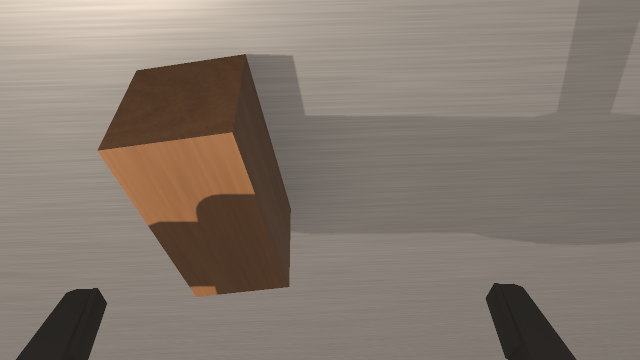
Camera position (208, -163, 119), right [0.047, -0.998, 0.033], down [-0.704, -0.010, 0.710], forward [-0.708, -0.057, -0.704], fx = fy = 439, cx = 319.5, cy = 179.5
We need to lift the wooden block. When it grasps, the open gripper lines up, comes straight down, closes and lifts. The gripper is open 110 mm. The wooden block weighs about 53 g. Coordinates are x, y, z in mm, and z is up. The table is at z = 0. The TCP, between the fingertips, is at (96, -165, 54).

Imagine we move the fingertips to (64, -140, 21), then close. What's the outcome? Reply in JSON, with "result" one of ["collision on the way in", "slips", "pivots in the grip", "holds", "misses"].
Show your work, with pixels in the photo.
Open fingertips: (90, 264) and (376, 261)
Their height above the table: 21 mm
Way in: clear.
The fingers overlap it by 16 mm from their tips.
They meet a corner or a slope.
That's too steep for friction to hold.
Answer: {"result": "slips"}

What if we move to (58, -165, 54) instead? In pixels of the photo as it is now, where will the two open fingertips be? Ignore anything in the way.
(137, 353) and (454, 347)

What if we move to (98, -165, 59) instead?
(95, 310) and (496, 304)

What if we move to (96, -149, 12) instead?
(94, 187) and (410, 186)

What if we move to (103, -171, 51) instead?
(120, 273) and (514, 269)
